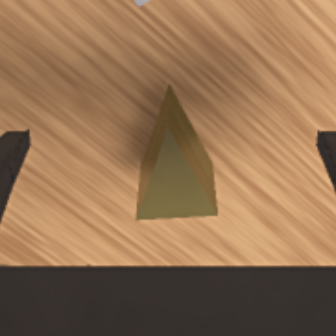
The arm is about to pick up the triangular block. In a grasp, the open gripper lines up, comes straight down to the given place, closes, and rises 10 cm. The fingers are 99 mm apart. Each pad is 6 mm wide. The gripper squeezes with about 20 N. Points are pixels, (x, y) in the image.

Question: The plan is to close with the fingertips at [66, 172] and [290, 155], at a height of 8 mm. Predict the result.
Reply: It's held firmly, and lifts cleanly.
